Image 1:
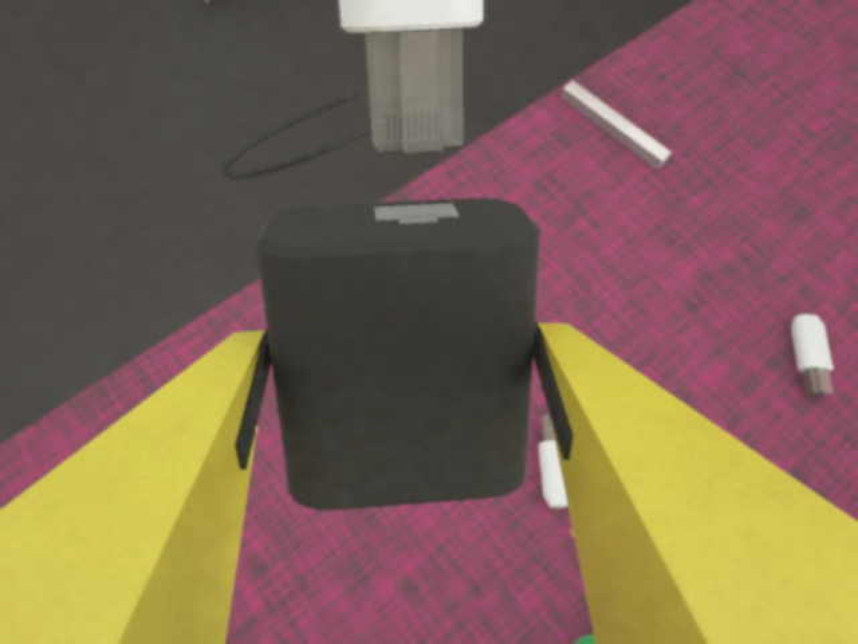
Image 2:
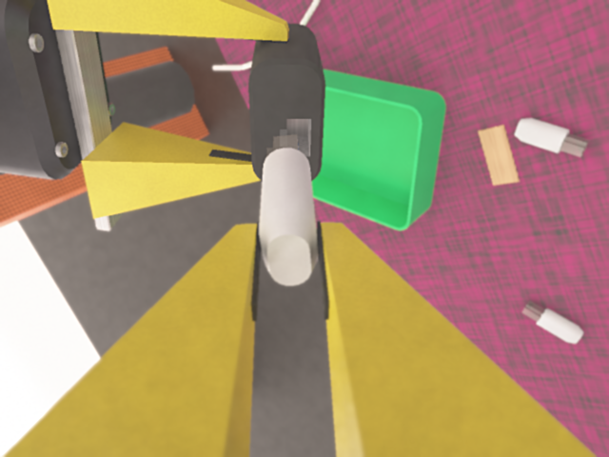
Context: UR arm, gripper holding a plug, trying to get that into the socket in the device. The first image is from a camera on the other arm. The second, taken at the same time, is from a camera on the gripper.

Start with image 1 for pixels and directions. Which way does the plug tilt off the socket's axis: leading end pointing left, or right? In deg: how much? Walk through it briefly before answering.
Leading end at (416, 145)
10 mm back along its center line: (414, 69)
If it were straight, that would be at (415, 69)
The difference has a component of 1.1 px left
At about 7.51 px/mm, that's 1.1 / 7.51 = 0.1 mm
Its rear end leans asin(0.1 / 10) = 1° that way, so its leading end points right
=> Right, 1°
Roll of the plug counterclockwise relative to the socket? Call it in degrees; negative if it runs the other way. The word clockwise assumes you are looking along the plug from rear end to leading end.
6
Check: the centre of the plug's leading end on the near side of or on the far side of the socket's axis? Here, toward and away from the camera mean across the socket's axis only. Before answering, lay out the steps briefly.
Image 1: leading end at (416, 145), socket at (415, 211)
Image 2: leading end at (287, 154), socket at (298, 138)
Let g be the gap along the axis, d the offset away from image 1's camera, and s the offset to the right in image 1
s ≈ 0.4 mm
In image 1 it looks 9.0 mm out along the axis: 0.96 g + 0.27 d = 9.0
In image 2 it looks -3.5 mm across the axis (right is positive): 0.99 d - 0.16 s = -3.5
Solving: g = 10.4 mm, d = -3.5 mm
=> Near side
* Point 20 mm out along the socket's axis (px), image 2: (300, 169)
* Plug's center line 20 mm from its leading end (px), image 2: (288, 189)
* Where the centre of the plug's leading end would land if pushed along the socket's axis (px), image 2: (287, 138)
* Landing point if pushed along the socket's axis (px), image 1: (418, 218)
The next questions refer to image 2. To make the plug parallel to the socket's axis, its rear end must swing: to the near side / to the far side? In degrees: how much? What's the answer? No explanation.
Far side, 1°
